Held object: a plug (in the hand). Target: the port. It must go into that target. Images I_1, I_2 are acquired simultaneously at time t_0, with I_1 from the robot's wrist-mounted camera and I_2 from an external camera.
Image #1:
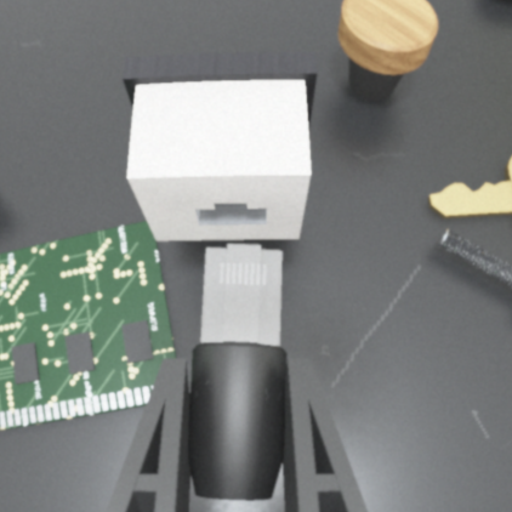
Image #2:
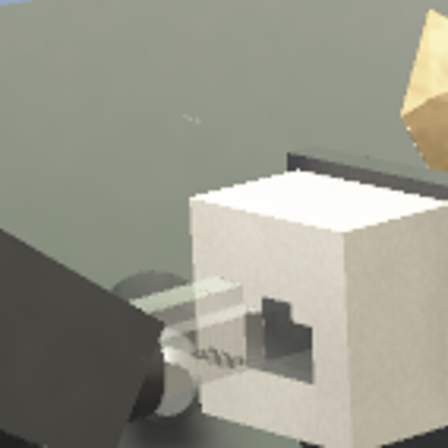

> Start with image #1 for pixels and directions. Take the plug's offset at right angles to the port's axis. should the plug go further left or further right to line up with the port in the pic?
further left
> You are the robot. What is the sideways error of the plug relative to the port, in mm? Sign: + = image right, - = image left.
+2.0 mm
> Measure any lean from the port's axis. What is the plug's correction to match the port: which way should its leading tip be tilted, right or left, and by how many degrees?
Left, 2 degrees
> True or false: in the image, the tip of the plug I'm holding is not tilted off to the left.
True
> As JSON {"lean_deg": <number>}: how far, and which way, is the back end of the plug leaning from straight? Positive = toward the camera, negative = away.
{"lean_deg": -2}
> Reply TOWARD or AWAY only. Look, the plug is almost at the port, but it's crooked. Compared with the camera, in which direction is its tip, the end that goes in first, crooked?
TOWARD
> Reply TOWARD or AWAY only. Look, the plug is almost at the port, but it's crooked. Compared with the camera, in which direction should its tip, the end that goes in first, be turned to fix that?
AWAY
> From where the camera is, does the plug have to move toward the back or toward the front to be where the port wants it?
back
